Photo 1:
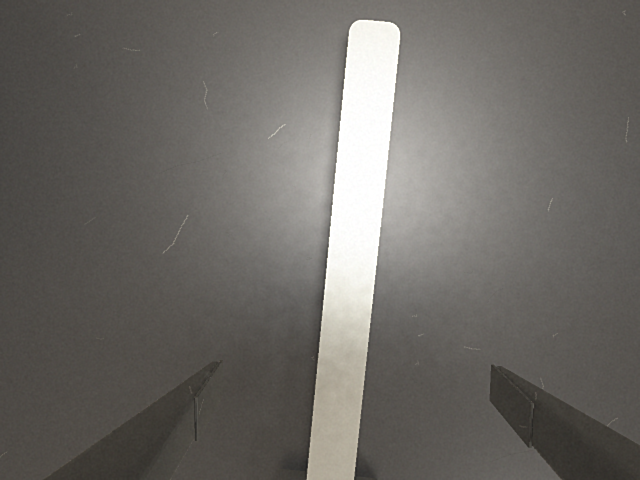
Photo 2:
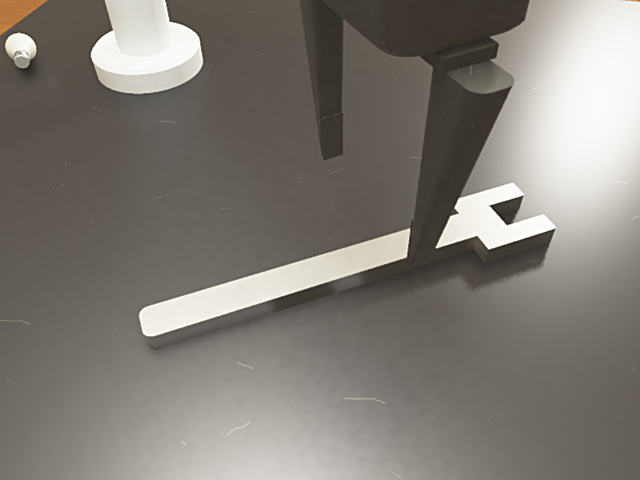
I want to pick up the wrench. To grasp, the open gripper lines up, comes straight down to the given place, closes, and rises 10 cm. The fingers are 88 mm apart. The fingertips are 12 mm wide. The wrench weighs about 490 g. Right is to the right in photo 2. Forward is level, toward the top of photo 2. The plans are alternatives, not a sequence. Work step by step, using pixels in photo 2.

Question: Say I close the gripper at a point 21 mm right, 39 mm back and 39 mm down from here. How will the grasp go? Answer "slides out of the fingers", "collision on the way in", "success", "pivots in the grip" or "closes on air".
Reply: Open fingertips: [370, 253] and [461, 373]
Their height above the table: 9 mm
Way in: a finger hits the wrench at [361, 253].
Answer: collision on the way in

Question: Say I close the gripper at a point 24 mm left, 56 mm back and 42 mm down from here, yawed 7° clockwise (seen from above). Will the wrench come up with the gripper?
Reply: Open fingertips: [301, 277] and [359, 414]
Their height above the table: 6 mm
Way in: a finger hits the wrench at [290, 274].
Answer: No.

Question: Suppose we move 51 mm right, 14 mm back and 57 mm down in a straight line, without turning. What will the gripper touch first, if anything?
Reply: Path of the gripper's tip: [371, 203] to [457, 292]
Height above the table: 48 mm to -10 mm
After 65 mm, a finger hits the table at [393, 232].
Answer: The table

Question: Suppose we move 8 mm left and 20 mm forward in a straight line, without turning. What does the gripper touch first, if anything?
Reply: Path of the gripper's tip: [371, 203] to [353, 179]
Height above the table: 48 mm to 48 mm
Nothing is in the way.
Answer: Nothing

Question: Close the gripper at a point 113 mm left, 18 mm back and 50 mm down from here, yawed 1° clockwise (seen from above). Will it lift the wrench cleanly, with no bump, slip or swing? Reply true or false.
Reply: Open fingertips: [151, 242] and [190, 352]
Their height above the table: -2 mm
Way in: a finger hits the table at [140, 242].
Answer: false
